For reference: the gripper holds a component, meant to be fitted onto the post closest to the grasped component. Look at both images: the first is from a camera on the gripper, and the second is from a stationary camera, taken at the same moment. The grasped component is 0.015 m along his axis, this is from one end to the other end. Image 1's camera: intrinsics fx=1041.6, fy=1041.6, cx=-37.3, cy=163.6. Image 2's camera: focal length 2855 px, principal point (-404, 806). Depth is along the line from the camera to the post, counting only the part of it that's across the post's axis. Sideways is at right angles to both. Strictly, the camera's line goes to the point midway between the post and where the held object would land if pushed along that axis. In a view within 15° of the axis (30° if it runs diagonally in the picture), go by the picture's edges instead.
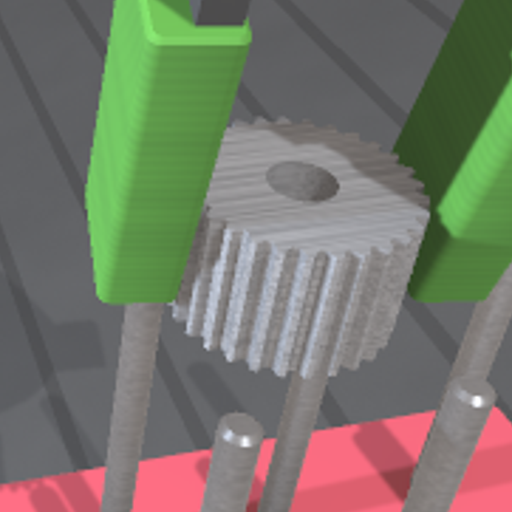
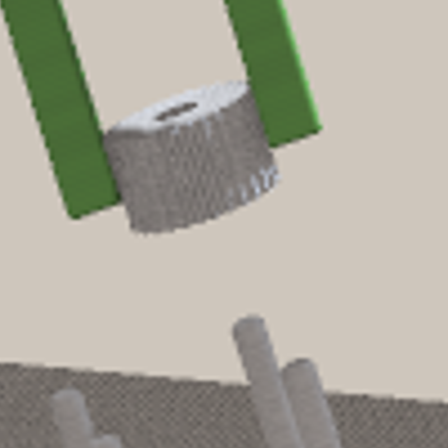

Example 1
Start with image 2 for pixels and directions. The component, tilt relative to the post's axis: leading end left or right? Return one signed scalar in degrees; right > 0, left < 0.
0
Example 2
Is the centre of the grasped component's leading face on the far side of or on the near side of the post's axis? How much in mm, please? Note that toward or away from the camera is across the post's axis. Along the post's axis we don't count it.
Far side, 0.1 mm
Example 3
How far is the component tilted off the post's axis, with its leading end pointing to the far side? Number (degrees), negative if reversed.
0
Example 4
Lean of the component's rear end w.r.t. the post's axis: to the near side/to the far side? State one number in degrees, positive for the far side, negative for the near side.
0
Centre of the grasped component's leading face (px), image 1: (275, 296)
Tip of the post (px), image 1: (242, 424)
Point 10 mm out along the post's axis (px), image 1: (256, 363)
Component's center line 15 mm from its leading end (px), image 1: (302, 181)
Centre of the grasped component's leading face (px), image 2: (205, 203)
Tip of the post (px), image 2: (245, 320)
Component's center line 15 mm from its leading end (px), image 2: (175, 112)
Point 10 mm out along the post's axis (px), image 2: (226, 262)
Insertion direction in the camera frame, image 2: [0.38, 0.86, 0.35]
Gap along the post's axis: 20.1 mm
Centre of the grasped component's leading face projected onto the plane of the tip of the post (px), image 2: (243, 321)
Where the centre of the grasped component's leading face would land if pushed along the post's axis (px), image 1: (245, 425)
